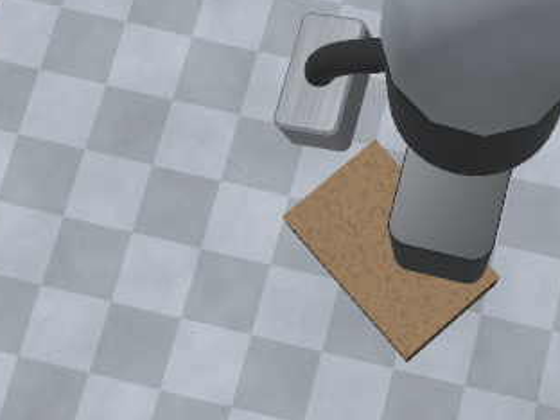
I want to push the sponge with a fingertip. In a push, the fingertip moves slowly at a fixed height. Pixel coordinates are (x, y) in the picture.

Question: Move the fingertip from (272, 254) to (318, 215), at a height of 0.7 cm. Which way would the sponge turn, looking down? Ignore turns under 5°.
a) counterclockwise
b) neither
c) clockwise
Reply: c
